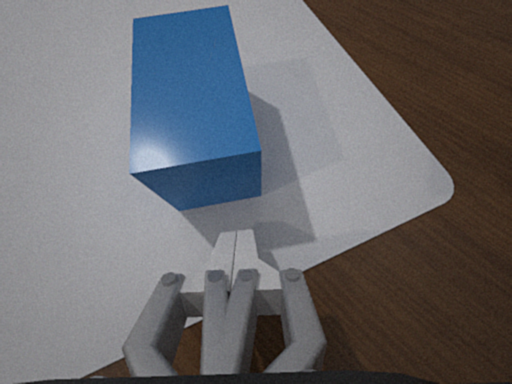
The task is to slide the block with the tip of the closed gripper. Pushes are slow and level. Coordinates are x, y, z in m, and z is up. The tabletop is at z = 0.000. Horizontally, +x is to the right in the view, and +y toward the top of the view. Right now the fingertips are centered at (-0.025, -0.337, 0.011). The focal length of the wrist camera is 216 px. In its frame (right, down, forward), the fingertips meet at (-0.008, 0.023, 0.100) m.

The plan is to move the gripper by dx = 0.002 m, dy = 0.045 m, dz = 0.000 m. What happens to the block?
It slides, and turns counterclockwise by about 10° (seen from above).

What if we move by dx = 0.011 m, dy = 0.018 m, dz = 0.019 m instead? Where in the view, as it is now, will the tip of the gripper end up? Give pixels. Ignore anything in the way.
(261, 189)

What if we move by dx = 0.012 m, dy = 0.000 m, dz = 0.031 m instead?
(265, 228)

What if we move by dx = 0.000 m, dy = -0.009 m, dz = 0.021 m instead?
(231, 259)

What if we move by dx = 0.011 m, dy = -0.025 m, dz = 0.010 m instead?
(262, 306)

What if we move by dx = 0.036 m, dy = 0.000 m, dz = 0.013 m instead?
(323, 236)
